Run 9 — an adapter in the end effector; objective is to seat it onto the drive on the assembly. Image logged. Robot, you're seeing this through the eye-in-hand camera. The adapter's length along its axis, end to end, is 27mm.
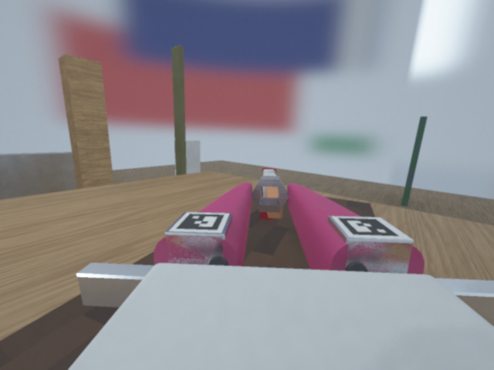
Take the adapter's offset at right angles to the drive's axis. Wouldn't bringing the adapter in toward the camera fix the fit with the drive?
No

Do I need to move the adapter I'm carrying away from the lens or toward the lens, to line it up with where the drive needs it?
I need to move it away from the lens.

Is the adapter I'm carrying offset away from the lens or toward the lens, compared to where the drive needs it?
It's offset toward the lens.

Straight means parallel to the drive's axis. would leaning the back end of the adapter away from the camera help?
yes

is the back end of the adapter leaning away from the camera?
no

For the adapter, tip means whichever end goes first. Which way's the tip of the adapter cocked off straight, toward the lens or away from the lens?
Away
